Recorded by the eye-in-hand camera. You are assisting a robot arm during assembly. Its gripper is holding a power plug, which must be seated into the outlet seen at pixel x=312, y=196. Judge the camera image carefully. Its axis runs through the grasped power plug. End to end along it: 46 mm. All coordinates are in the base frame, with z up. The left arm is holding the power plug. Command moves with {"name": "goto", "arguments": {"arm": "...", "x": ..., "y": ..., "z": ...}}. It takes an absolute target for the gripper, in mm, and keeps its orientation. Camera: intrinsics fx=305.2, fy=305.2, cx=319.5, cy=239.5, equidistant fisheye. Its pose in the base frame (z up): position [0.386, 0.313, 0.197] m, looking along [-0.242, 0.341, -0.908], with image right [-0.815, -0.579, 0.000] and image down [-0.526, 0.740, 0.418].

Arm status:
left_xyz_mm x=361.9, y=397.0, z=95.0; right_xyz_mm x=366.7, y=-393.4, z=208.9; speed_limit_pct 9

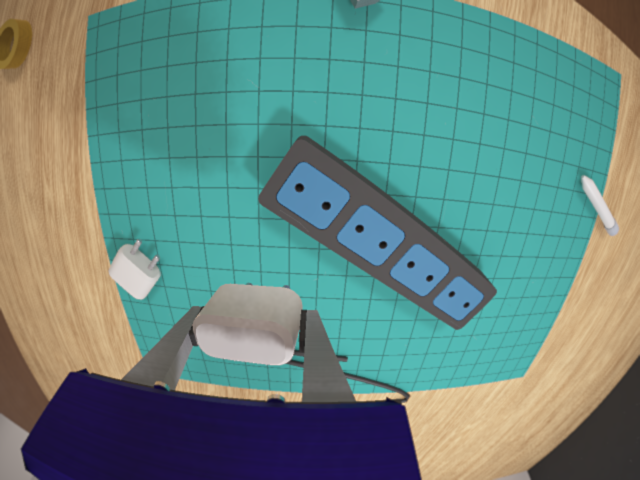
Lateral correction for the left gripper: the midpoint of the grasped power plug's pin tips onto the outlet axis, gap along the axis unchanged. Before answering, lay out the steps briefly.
Now at x=361.9, y=397.0, z=95.0
Move by x=1.1, y=-39.1, z=0.0
x: 361.9 + 1.1 = 363.0
y: 397.0 - 39.1 = 357.9
z: 95.0 + 0.0 = 95.0
=> {"name": "goto", "arguments": {"arm": "left", "x": 363.0, "y": 357.9, "z": 95.0}}
